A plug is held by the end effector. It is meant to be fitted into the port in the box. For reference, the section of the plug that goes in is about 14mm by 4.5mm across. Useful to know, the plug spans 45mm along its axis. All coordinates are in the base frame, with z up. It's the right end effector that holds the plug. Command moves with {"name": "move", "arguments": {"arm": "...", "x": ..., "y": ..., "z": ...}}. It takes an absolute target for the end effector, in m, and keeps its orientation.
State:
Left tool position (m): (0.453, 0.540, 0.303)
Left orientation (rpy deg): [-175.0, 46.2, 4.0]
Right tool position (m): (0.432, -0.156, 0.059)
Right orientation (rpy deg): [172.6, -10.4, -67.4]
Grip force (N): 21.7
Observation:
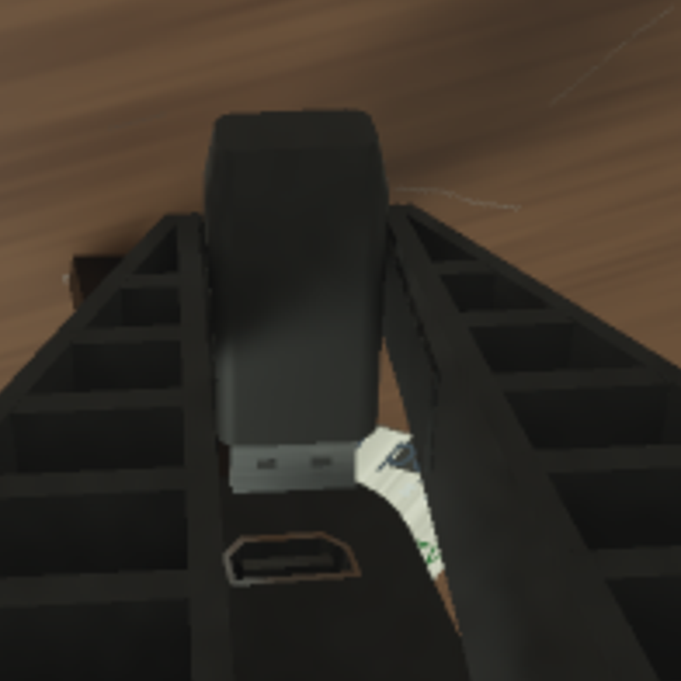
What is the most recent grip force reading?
21.7 N
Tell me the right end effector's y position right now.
-0.156 m
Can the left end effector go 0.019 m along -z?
{"name": "move", "arguments": {"arm": "left", "x": 0.453, "y": 0.540, "z": 0.284}}
